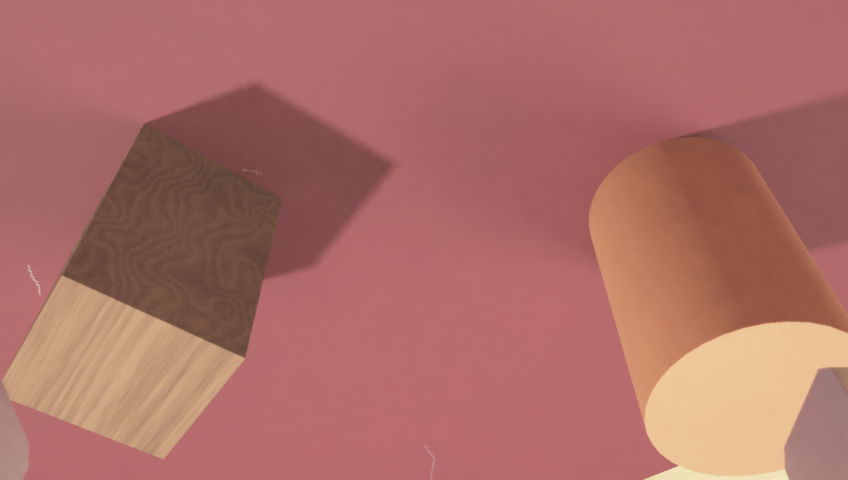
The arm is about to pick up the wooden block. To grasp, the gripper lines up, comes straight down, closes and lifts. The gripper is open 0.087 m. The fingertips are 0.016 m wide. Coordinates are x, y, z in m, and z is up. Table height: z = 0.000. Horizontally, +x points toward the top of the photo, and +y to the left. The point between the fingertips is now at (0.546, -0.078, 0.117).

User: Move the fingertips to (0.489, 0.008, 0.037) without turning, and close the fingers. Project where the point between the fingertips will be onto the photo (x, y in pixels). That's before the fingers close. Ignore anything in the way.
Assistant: (40, 308)

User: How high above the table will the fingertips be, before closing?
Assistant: 0.037 m

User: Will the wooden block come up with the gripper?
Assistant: No

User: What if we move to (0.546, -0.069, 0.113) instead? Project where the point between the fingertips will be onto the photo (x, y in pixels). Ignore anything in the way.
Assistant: (328, 381)

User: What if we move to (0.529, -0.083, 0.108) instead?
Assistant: (443, 440)

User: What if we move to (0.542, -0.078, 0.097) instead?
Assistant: (410, 308)

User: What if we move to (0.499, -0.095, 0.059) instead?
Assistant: (496, 343)

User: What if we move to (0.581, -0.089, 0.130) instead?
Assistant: (552, 218)
